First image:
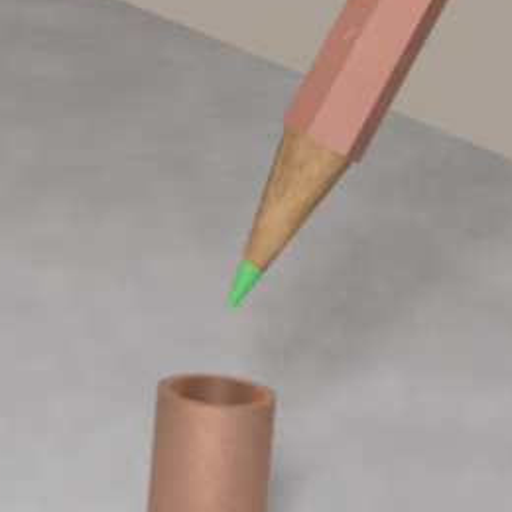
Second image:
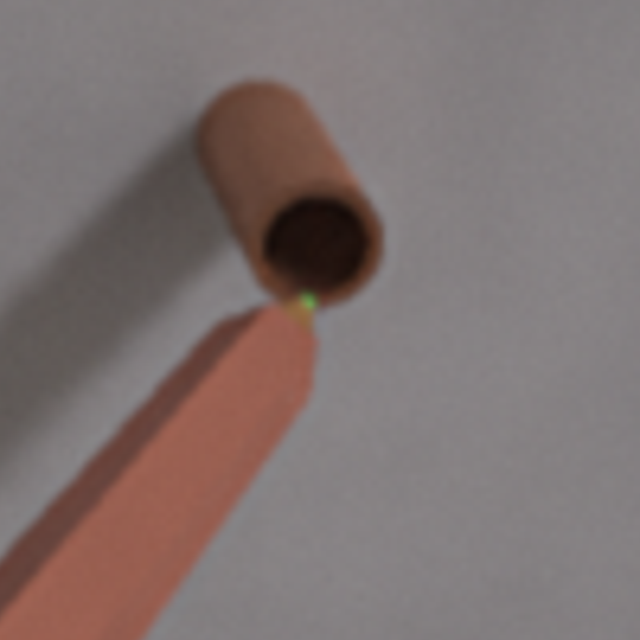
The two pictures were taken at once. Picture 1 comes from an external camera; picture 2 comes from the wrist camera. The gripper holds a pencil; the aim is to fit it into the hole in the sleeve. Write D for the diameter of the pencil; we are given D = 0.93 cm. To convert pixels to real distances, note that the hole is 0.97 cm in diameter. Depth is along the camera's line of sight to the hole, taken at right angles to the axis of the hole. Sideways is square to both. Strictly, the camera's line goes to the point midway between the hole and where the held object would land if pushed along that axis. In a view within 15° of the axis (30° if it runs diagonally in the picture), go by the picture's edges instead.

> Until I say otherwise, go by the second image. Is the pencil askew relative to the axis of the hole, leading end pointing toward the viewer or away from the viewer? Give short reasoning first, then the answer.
Leading end at (308, 303)
50 mm back along its center line: (174, 471)
If it were straight, that would be at (456, 606)
The difference has a component of 210.9 px toward the viewer
At about 12.87 px/mm, that's 210.9 / 12.87 = 16.4 mm
Its rear end leans asin(16.4 / 50) = 19° that way, so its leading end points away from the viewer
Final answer: Away
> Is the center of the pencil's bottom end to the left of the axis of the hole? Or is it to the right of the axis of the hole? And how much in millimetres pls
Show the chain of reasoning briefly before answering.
Leading end at (308, 303), hole at (316, 245)
Gap along the axis ≈ 8.4 mm
Pushed straight in, it lands at (288, 264)
Its miss has a component of 33.0 px to the left
Scale that way ≈ 11.37 px/mm
Offset = 33.0 / 11.37 = 2.9 mm
Final answer: 2.9 mm left
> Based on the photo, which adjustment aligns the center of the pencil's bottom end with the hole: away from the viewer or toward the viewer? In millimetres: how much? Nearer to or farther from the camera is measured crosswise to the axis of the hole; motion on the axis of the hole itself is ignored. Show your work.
The second image: leading end at (308, 303), hole at (316, 245)
The first image: leading end at (230, 305), hole at (216, 390)
Let g be the gap along the axis, d the offset away from the second image's camera, and s the offset to the right in the second image
s ≈ -2.9 mm
In the second image it looks 4.0 mm out along the axis: 0.43 g + 0.9 d + 0.01 s = 4.0
In the first image it looks 8.8 mm out along the axis: 0.96 g + 0.1 d - 0.26 s = 8.8
Solving: g = 8.3 mm, d = 0.5 mm
Final answer: 0.5 mm toward
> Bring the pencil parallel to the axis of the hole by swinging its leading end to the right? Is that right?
No
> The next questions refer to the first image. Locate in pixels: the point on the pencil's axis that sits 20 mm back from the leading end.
(322, 136)
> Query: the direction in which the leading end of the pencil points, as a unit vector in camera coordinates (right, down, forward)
[-0.48, 0.88, 0.02]
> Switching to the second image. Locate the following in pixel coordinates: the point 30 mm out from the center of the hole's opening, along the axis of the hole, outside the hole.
(396, 396)
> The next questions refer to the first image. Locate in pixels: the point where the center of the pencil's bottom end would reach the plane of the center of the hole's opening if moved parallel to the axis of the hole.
(223, 383)
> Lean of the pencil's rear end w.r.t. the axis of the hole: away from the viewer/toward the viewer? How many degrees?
7° away
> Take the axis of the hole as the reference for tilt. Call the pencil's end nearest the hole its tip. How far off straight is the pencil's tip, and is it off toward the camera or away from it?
7°, toward the camera
